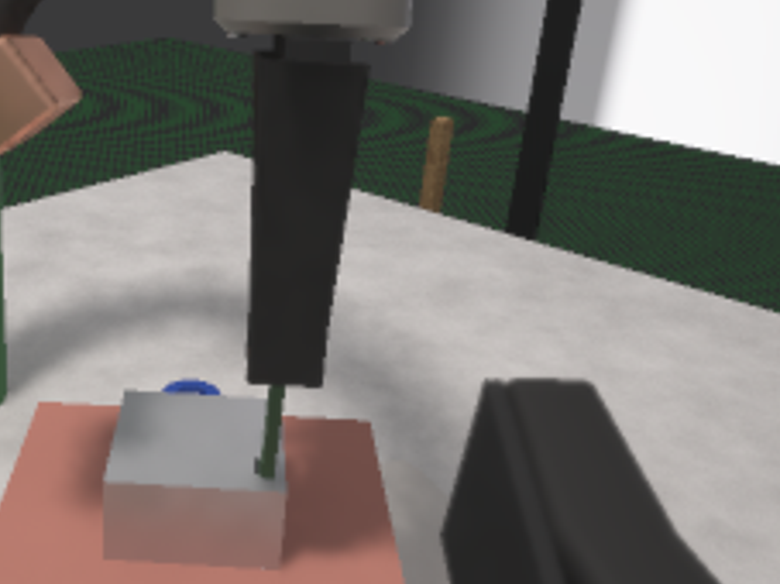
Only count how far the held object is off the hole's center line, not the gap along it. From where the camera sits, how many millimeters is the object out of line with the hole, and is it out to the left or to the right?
1.8 mm, to the right
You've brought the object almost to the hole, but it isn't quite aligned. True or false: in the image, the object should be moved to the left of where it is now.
True
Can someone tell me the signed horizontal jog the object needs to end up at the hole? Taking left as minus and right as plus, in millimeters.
-1.8 mm
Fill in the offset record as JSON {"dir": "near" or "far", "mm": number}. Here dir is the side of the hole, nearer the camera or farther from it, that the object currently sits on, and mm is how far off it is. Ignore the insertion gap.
{"dir": "near", "mm": 4.4}
